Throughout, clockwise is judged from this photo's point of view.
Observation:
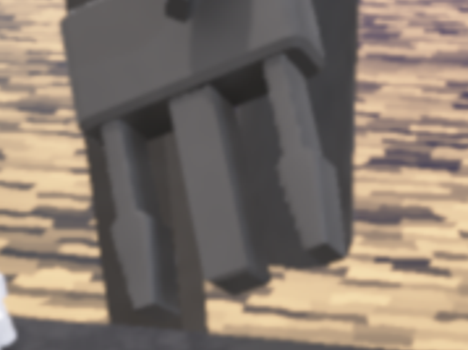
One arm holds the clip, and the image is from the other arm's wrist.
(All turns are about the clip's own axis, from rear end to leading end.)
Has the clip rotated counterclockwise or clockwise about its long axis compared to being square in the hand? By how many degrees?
counterclockwise, 32°
